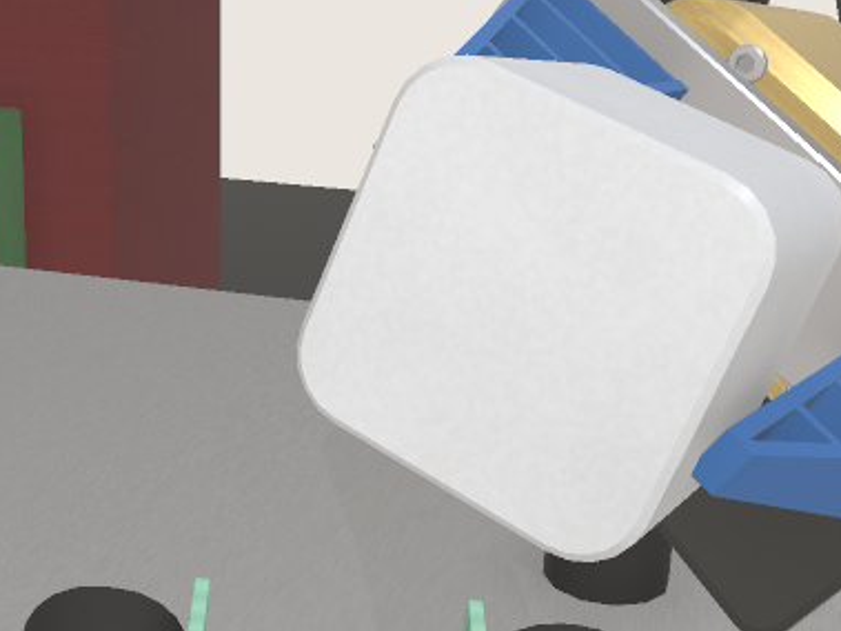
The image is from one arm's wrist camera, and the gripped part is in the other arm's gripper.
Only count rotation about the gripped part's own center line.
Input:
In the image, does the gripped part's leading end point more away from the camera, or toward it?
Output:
Toward

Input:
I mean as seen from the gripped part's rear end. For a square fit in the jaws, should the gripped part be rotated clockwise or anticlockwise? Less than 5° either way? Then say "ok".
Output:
Anticlockwise
